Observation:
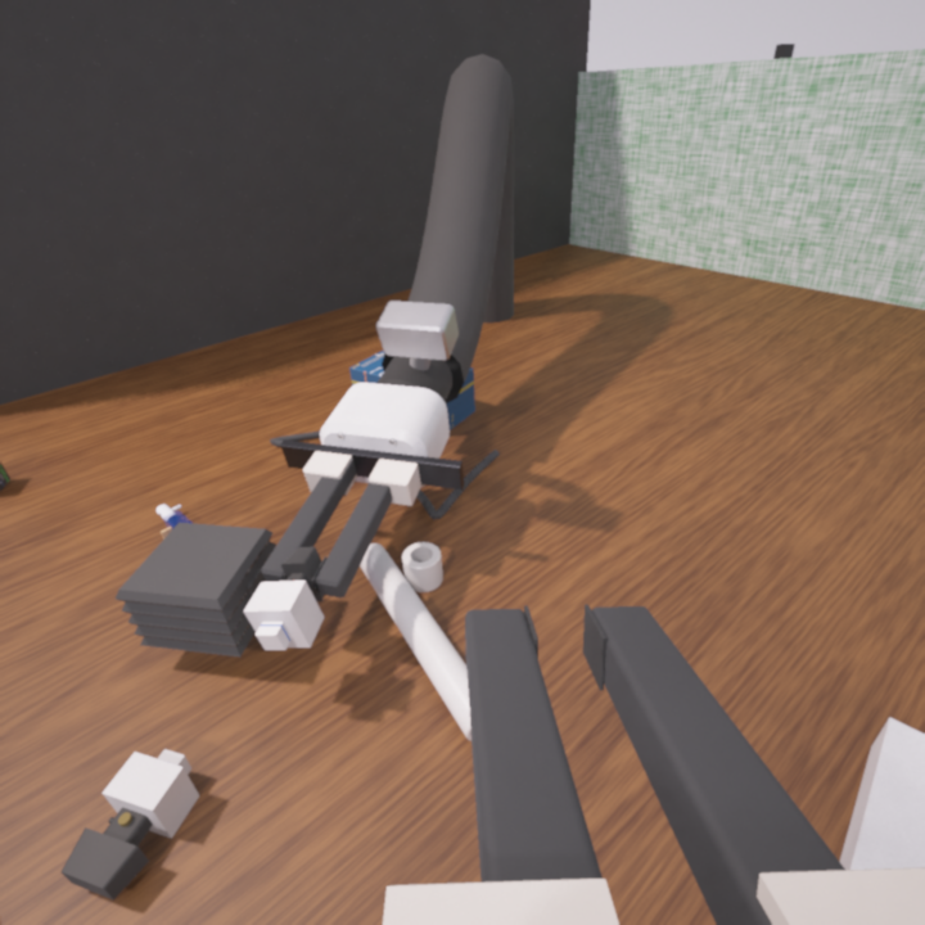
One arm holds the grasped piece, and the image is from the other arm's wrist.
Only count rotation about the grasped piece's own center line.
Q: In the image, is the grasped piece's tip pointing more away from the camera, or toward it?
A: toward
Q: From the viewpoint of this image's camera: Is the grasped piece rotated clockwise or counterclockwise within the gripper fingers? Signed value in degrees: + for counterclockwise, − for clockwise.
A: 10.4
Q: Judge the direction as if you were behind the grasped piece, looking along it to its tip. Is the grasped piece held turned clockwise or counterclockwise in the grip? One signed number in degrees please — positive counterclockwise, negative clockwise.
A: -10.4
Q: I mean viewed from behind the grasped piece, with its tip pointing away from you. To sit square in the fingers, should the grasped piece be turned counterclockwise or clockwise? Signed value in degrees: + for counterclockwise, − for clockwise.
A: 10.4
